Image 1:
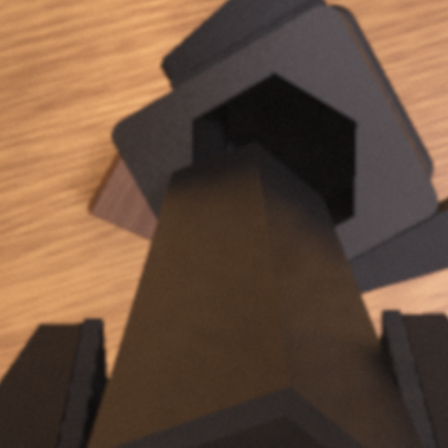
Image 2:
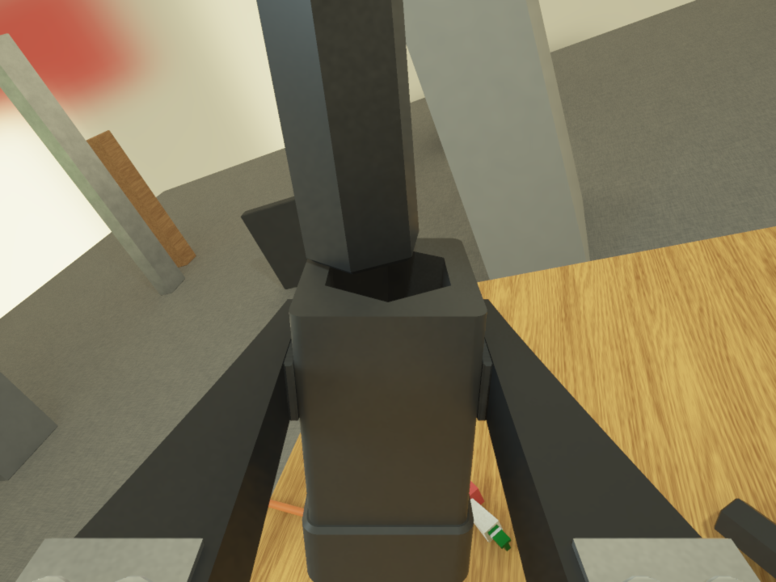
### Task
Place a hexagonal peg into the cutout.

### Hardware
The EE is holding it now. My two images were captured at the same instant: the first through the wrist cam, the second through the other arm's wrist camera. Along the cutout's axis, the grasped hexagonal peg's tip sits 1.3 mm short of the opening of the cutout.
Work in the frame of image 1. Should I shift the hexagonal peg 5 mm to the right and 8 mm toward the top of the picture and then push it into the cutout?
Not yet. Swing the hexagonal peg's back end 6 degrees to the left and 3 degrees toward the top of the picture, pivoting on its leading end. Roll it 10 degrees anticlockwise, as seen from its back end. Then make that move, and push it straight in.
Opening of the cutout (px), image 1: (273, 168)
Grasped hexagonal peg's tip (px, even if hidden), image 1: (240, 225)
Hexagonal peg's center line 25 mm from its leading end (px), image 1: (241, 263)
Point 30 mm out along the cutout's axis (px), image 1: (255, 190)
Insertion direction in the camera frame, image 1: [0.09, -0.19, 0.98]
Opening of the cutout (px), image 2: (388, 270)
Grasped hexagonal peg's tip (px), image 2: (365, 249)
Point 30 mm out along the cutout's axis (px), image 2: (388, 107)
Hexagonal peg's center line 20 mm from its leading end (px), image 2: (352, 152)
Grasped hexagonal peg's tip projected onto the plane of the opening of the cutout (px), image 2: (365, 255)
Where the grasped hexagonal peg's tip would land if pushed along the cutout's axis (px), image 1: (241, 224)
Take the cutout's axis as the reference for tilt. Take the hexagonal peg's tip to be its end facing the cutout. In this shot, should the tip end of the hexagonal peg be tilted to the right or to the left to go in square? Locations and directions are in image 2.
It should be tilted to the left.
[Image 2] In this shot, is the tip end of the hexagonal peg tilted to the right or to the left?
It's tilted to the right.
